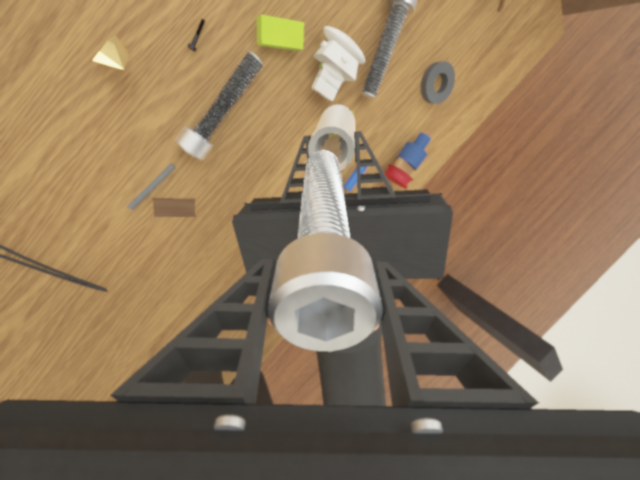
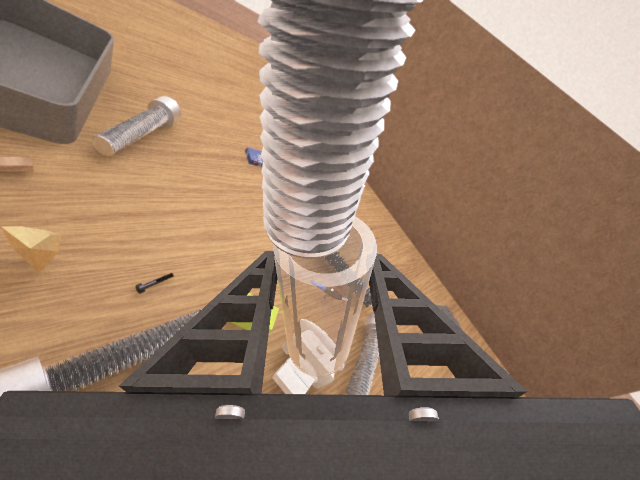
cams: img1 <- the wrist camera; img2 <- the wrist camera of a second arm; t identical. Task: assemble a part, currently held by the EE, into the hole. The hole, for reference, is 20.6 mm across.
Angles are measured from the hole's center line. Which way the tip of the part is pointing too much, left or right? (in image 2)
It points too much to the left.

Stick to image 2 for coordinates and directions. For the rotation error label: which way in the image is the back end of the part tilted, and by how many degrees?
Right, 5.9°

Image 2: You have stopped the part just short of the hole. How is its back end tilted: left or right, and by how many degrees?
Right, 5.9°

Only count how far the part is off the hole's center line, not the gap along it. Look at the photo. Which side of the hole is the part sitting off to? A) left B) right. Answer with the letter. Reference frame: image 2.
A

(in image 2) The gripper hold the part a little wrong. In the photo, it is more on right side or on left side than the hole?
Left side

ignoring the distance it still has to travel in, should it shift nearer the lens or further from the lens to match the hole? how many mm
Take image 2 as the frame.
further from the lens, 5.4 mm

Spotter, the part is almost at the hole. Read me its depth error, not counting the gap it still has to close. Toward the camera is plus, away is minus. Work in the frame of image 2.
+5.4 mm

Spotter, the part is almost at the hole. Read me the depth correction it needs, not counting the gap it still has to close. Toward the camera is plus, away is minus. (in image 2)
-5.4 mm
